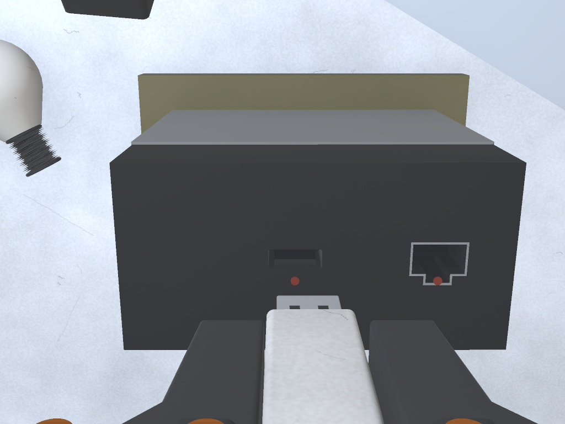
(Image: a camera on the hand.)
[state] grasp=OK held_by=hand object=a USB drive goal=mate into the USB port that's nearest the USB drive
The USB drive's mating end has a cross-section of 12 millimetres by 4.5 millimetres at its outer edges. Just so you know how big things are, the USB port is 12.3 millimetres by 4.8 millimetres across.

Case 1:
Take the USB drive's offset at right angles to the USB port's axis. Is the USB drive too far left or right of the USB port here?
right
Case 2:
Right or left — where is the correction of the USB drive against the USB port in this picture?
Left
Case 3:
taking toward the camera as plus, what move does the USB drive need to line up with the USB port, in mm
+1 mm
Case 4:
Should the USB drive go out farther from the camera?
No
